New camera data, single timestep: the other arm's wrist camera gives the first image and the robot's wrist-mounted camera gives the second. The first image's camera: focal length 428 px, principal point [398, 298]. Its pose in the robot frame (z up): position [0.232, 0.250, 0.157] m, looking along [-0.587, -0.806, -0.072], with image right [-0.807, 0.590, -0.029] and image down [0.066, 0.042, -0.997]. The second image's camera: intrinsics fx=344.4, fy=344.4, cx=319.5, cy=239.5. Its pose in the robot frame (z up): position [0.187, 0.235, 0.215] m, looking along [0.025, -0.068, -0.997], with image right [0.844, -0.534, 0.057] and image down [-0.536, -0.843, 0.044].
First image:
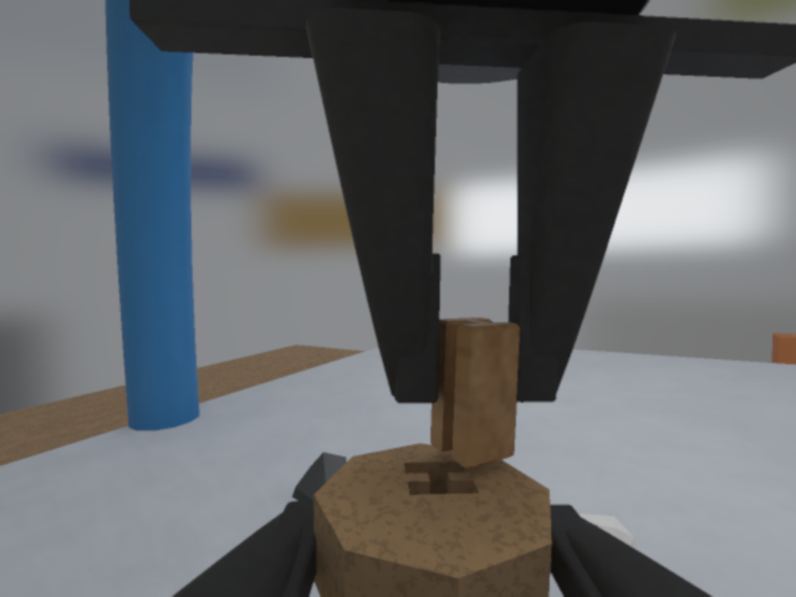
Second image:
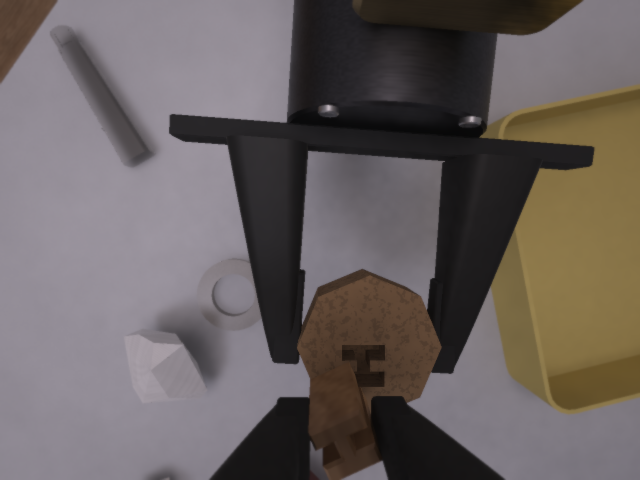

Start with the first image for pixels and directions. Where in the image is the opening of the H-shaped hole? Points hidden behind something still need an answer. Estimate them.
[438, 476]

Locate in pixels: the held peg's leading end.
[470, 452]

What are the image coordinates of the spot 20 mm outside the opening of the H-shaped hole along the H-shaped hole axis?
[441, 373]

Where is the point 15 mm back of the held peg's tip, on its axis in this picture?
[474, 380]

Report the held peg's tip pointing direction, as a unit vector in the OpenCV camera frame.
[-0.03, 1.00, 0.08]

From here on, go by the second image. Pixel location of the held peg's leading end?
[338, 388]

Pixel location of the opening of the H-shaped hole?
[363, 366]

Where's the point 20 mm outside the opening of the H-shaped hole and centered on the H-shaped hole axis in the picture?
[375, 400]

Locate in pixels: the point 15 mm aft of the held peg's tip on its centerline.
[341, 417]

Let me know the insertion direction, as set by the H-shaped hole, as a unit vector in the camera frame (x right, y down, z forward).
[-0.02, -0.04, 1.00]

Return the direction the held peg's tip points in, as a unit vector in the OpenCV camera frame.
[0.00, -0.03, 1.00]

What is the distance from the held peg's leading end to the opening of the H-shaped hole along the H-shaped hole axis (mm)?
2 mm

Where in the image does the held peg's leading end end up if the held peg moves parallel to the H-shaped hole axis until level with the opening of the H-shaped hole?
[337, 385]

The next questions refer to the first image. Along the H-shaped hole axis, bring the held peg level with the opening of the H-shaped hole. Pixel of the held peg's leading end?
[470, 462]

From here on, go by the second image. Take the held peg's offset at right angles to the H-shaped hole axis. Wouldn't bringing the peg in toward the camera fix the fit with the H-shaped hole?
Yes

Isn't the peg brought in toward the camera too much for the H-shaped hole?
No

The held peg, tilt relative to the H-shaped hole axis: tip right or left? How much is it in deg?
right, 0.7°

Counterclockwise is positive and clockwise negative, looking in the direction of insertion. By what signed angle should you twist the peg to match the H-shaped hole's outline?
-24.9°

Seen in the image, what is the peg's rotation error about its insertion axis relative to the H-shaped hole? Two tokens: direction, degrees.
anticlockwise 24.9

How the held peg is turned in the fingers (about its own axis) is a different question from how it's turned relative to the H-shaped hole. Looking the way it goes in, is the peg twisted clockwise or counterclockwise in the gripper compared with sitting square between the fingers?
It's twisted counterclockwise in the gripper.

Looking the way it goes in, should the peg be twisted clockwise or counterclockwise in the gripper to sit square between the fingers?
It should be twisted clockwise in the gripper.

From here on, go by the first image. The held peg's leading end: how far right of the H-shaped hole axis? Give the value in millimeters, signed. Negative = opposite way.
6

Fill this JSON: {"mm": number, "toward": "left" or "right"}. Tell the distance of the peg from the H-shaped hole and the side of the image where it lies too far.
{"mm": 6, "toward": "right"}
